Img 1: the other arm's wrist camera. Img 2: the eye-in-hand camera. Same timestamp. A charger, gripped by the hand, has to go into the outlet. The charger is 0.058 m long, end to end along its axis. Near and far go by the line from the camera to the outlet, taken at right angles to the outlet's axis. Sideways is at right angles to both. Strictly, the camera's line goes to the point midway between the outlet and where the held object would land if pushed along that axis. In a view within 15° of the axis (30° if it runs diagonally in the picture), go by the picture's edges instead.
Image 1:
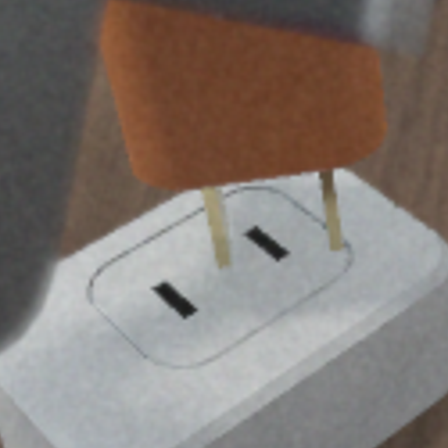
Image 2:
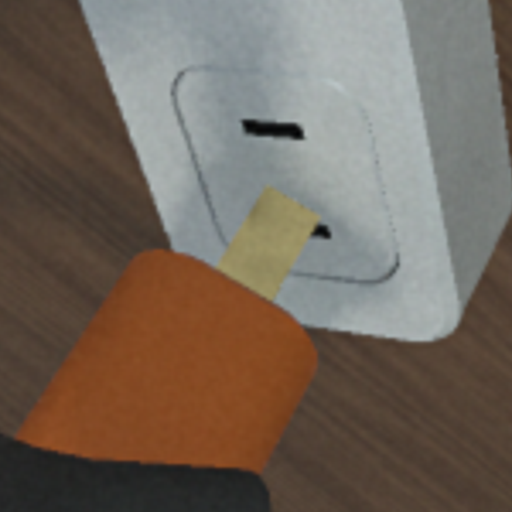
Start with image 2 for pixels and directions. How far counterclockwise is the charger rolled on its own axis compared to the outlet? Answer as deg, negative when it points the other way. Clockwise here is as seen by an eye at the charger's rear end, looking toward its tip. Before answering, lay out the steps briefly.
Across its tip, its midline runs from (247, 223) to (299, 254)
Matched to the outlet, that would run from (247, 235) to (300, 241)
So it's rolled about 34° clockwise
Answer: -34
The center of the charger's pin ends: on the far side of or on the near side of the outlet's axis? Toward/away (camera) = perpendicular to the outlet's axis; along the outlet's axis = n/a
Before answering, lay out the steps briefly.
Image 2: tip at (273, 238), outlet at (287, 180)
Image 1: tip at (280, 242), outlet at (221, 270)
Let g be the gap along the axis, d the offset away from image 2's camera, and s the offset to the right in image 2
s ≈ 1.9 mm
In image 2 it looks 5.8 mm out along the axis: 0.75 g + 0.66 d - 0.01 s = 5.8
In image 1 it looks 7.1 mm across the axis (right is positive): 0.99 d + 0.15 s = 7.1
Solving: g = 1.7 mm, d = 6.9 mm
Answer: far side
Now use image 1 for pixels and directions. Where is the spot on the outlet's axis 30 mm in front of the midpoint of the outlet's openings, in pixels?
(179, 56)
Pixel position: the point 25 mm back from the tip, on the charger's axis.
(248, 66)
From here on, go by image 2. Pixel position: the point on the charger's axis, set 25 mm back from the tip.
(170, 411)
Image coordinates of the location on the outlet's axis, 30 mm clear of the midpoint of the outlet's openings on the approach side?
(156, 395)
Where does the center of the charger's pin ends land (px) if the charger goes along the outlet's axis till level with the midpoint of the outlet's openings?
(280, 228)
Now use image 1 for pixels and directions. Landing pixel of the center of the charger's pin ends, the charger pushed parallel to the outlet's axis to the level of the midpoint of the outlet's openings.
(281, 252)
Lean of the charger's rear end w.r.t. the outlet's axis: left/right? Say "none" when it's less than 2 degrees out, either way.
none
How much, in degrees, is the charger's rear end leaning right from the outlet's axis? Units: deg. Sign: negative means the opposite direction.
-1
